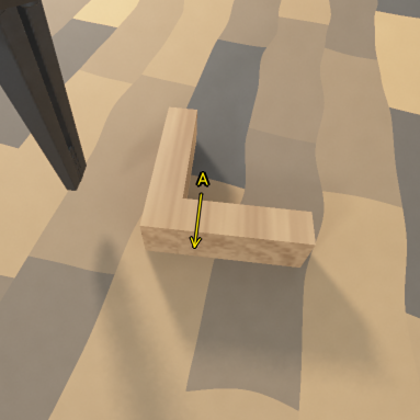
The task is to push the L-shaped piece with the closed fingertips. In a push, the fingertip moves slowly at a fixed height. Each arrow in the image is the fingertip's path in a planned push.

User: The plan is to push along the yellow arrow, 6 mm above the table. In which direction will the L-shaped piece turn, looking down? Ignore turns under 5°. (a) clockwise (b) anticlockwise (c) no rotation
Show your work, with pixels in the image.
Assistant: The push goes from (201, 194) to (194, 246).
In the image, it goes mostly down.
The center of mass is at (201, 198). Projected to the push's height, it's at (200, 205).
The push's line passes through the center of mass.
Pushing down, through the center of mass, slides it with almost no turn.
Answer: c
